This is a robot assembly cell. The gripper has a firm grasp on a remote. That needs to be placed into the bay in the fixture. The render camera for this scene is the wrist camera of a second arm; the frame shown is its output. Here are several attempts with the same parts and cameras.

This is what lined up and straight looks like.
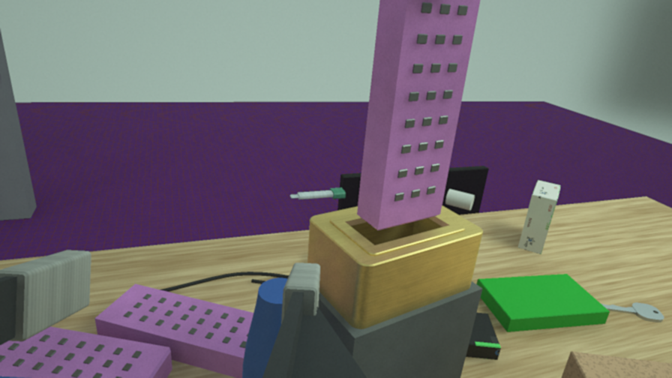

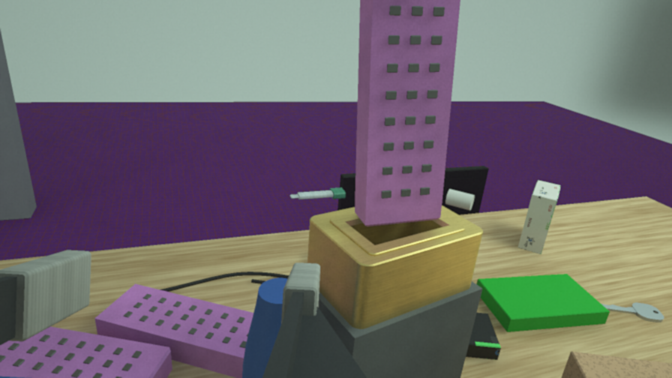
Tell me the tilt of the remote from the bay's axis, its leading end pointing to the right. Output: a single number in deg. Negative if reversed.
5
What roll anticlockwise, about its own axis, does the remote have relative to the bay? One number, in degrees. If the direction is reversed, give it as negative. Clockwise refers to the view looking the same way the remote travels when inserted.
-17
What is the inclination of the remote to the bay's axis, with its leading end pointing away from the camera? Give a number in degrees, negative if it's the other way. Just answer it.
-3
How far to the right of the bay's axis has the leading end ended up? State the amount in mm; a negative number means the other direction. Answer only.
-0.9
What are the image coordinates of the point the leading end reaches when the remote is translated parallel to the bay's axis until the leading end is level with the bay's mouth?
(396, 220)

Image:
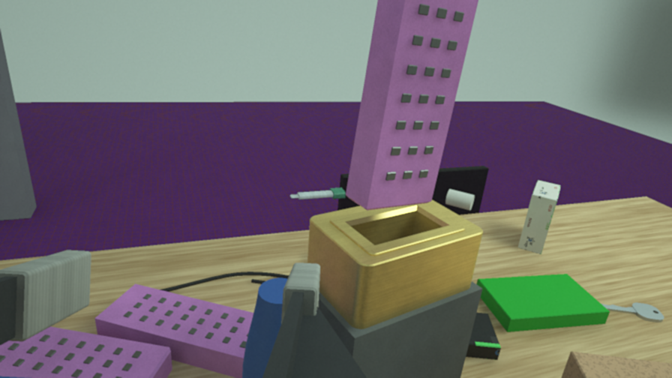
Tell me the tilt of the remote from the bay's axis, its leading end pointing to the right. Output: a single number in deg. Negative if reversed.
-3
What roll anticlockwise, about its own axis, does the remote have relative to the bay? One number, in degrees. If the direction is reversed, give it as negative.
0
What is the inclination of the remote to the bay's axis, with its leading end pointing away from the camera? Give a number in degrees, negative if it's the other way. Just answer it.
-4
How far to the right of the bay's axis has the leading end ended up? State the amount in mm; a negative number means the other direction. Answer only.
-6.2
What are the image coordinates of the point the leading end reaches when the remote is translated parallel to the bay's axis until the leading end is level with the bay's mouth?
(385, 226)

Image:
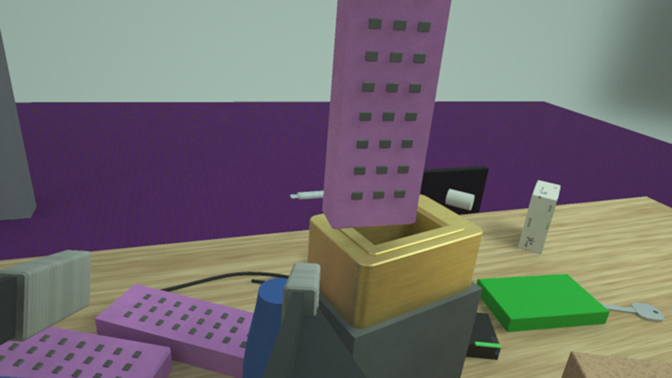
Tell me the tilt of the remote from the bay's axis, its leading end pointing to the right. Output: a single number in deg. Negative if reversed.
0
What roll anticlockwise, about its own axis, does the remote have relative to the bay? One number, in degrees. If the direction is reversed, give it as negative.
-16
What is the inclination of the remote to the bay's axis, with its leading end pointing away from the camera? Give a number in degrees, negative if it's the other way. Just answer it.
0
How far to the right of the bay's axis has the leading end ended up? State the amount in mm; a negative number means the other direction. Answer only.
-15.1
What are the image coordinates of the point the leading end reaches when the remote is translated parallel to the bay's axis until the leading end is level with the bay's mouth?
(365, 235)

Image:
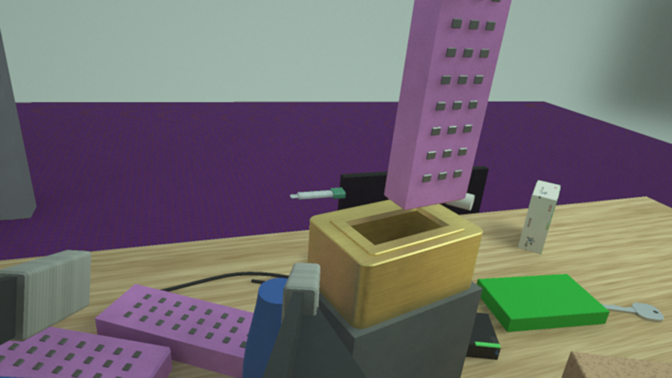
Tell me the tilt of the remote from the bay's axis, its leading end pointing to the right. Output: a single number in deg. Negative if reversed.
-1
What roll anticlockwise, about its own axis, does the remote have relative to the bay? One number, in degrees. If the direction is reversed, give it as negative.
-2
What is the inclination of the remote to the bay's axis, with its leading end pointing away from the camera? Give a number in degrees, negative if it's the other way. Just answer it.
0
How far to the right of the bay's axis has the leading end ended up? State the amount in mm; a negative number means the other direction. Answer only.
11.7
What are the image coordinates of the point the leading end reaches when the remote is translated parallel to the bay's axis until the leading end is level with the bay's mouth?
(421, 216)

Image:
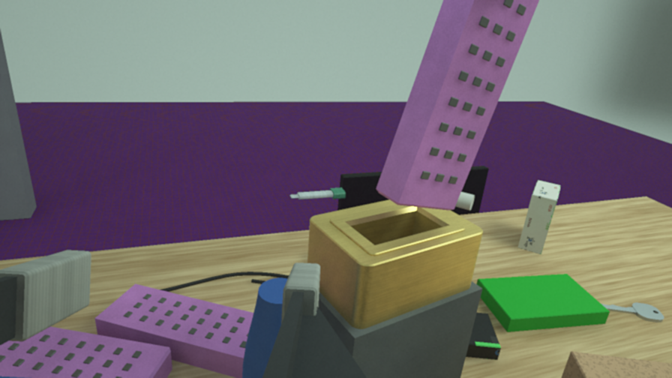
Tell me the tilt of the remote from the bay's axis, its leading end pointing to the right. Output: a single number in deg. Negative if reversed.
-12
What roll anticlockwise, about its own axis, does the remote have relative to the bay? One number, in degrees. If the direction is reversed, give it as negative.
0
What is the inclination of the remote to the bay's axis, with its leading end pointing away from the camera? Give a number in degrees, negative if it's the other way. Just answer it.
-11
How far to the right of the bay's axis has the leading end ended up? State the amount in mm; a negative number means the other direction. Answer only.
6.9
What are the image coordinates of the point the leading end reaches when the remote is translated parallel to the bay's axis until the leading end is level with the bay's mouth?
(411, 223)

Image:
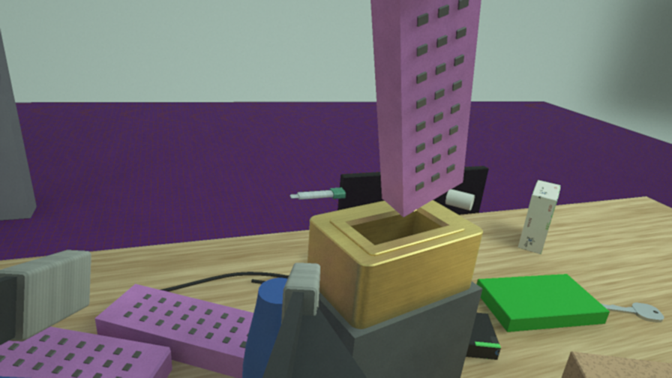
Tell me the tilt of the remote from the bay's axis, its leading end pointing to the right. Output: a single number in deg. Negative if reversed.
6
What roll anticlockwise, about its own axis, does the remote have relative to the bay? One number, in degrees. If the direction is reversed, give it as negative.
1
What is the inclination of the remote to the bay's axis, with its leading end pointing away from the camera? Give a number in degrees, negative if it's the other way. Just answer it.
21
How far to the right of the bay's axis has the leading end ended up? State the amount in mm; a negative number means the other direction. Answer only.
10.2
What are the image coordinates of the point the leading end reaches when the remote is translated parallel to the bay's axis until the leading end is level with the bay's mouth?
(419, 212)
